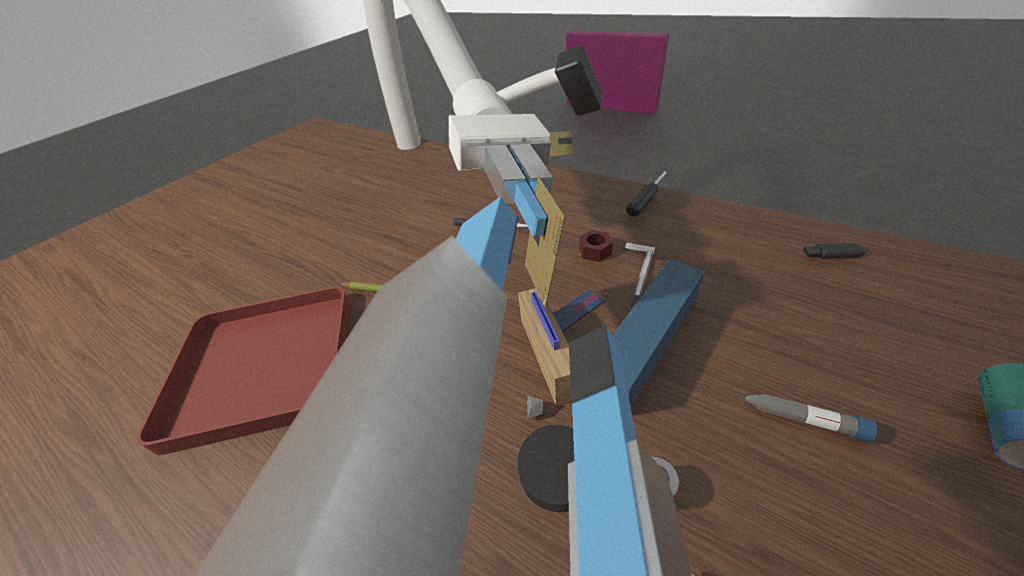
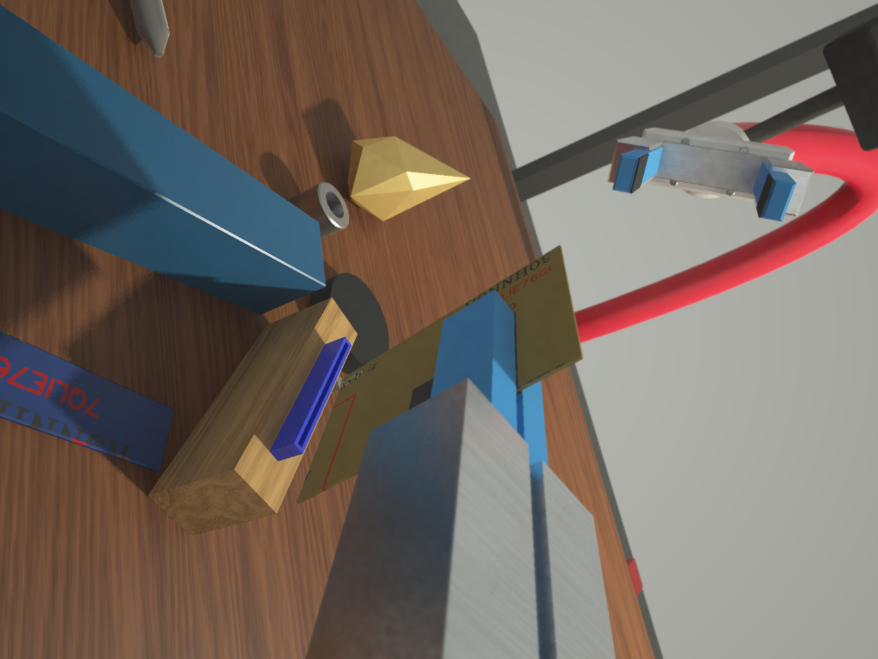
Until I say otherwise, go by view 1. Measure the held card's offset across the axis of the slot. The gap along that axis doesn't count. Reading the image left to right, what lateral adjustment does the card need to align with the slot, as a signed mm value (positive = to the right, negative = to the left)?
+6.1 mm

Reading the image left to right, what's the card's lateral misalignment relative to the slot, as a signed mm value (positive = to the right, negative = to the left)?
-6.1 mm

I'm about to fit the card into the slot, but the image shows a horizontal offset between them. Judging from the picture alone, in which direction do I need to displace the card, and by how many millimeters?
Right, 6.1 mm.

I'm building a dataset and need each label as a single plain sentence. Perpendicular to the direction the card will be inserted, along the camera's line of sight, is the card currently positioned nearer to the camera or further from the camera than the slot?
It is positioned further from the camera.

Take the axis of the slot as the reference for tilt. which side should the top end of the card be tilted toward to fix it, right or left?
left

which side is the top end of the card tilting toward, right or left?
right

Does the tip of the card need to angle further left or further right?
Further right
